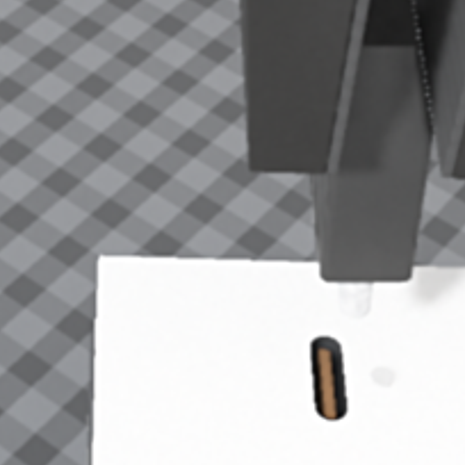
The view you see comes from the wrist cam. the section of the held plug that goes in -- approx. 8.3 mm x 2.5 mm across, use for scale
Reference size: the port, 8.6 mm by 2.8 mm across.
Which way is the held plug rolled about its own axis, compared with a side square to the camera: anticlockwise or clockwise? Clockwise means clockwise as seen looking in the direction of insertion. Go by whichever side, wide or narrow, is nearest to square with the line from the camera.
Anticlockwise
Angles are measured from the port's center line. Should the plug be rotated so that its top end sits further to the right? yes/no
yes
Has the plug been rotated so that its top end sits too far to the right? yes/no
no
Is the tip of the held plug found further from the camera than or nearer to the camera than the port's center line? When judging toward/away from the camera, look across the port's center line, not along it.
Further
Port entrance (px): [328, 377]
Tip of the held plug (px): [351, 279]
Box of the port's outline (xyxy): [308, 335, 349, 421]
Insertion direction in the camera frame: [-0.04, 0.69, 0.72]
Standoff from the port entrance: 6.9 mm
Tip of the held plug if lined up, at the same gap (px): [339, 322]
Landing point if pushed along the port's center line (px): [340, 334]
